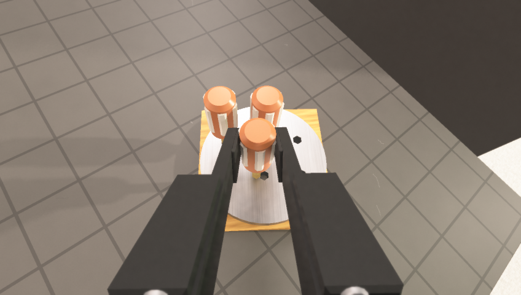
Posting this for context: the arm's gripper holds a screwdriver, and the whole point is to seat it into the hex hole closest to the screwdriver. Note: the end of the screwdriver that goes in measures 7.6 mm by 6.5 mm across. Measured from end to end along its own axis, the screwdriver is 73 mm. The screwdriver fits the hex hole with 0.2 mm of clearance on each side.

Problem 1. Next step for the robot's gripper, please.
Turn the screwdriver 2° counterclockwise, as seen from its back end. Move the screwdriver 6.3 mm right and 1.2 mm to the far side. Then slide it straight in.

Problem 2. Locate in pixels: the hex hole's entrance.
[264, 175]

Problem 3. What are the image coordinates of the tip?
[256, 174]

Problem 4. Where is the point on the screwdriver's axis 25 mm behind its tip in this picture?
[256, 163]

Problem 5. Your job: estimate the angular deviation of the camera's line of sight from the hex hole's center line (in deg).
20

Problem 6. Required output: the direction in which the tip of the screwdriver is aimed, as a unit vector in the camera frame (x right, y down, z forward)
[-0.03, 0.43, 0.90]

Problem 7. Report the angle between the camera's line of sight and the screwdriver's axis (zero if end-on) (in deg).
19

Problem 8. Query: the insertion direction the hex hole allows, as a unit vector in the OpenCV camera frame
[-0.05, 0.43, 0.90]

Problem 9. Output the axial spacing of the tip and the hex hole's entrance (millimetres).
1.8

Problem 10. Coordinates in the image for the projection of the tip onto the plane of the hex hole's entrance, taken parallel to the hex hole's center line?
[256, 175]

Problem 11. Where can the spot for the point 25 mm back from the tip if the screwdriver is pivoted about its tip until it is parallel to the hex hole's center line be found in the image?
[257, 163]
